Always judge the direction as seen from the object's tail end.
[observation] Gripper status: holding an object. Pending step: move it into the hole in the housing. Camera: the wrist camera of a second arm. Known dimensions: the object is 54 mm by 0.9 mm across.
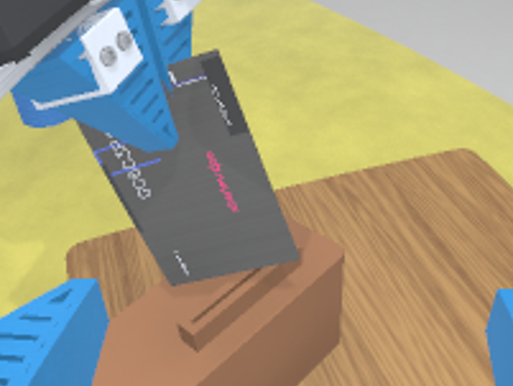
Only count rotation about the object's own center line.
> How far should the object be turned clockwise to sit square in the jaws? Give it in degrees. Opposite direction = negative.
17
